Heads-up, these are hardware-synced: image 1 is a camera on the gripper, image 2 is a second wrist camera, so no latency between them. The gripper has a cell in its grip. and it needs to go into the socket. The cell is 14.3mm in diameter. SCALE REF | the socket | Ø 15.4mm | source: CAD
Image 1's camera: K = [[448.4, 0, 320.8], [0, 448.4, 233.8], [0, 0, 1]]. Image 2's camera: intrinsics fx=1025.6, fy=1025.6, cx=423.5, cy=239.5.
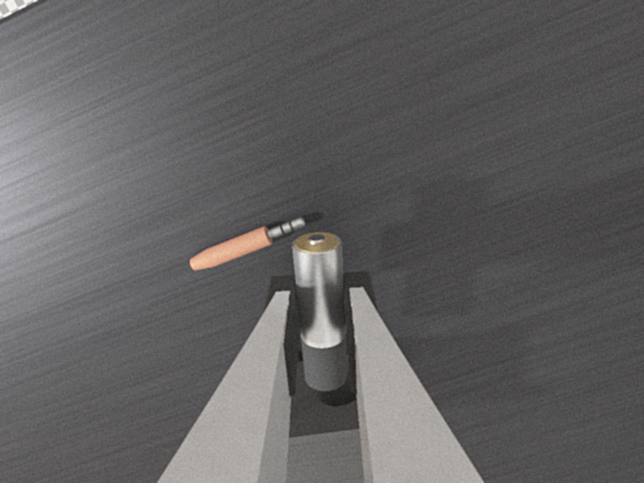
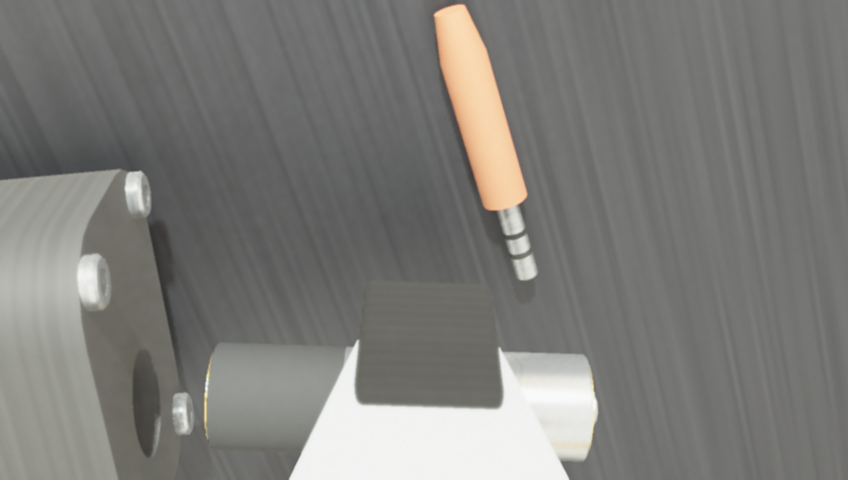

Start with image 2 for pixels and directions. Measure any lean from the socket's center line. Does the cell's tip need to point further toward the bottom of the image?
Yes

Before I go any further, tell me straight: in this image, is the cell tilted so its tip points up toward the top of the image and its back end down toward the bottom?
Yes

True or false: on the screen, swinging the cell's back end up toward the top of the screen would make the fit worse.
False

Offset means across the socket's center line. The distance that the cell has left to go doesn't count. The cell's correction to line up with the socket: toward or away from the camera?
Away

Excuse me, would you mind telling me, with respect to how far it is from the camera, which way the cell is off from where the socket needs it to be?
Too near the camera

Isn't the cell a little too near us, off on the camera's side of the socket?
Yes
